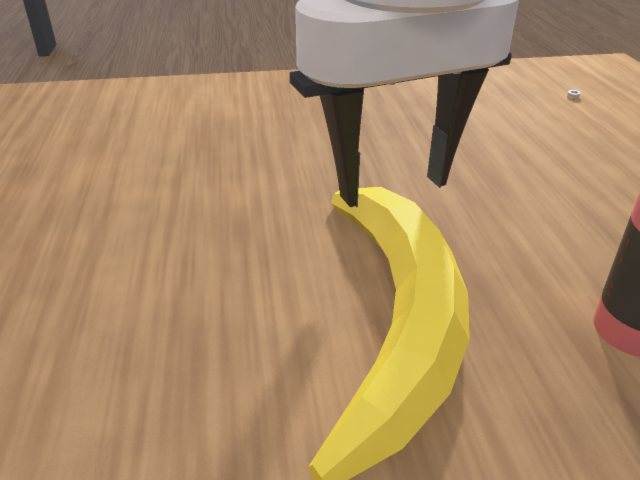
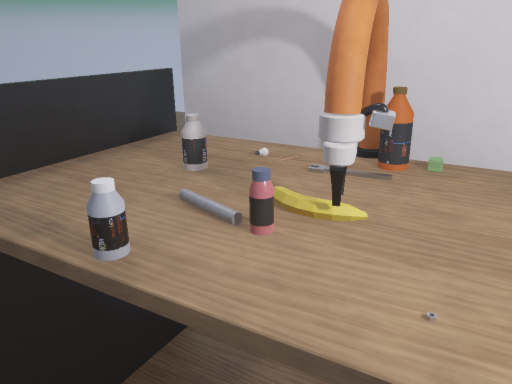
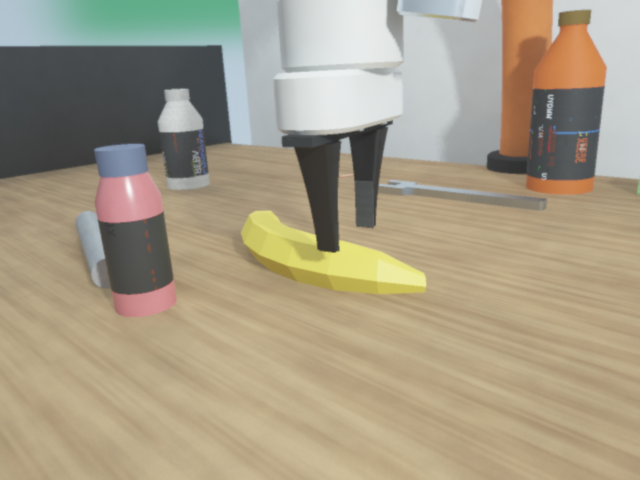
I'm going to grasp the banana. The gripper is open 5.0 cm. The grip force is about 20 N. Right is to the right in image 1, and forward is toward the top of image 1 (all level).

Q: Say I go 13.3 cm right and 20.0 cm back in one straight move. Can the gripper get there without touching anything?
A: No
